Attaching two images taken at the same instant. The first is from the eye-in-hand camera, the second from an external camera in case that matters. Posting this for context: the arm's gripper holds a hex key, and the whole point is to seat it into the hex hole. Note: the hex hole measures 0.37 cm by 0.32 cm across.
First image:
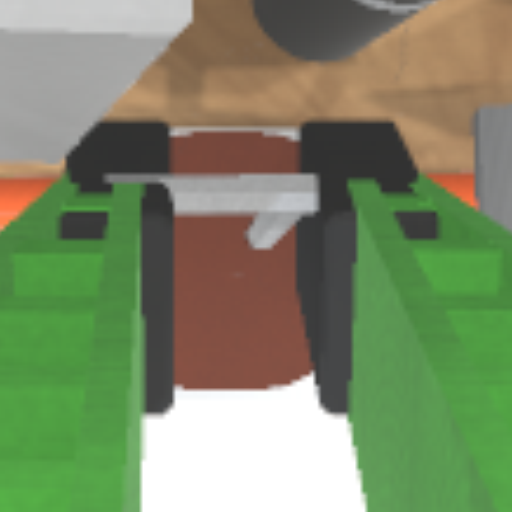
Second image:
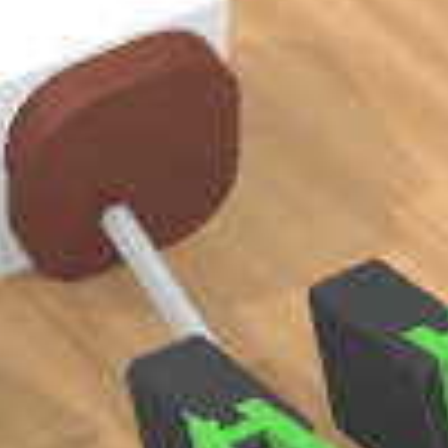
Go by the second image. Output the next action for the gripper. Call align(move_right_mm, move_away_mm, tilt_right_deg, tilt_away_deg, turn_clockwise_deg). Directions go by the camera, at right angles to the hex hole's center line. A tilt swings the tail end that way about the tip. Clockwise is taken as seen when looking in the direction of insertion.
align(0.0, 0.1, 0, 0, 0)
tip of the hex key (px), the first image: (261, 234)
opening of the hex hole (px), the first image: (260, 235)
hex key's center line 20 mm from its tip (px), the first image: (273, 219)
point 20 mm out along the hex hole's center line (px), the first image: (272, 220)
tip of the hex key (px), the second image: (114, 214)
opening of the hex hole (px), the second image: (105, 202)
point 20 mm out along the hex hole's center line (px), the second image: (195, 337)
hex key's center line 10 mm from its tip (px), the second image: (158, 281)
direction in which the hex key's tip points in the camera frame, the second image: [-0.49, -0.60, 0.63]
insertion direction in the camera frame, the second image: [-0.49, -0.60, 0.63]
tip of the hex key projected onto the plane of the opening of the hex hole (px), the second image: (105, 202)
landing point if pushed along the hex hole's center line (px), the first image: (259, 236)
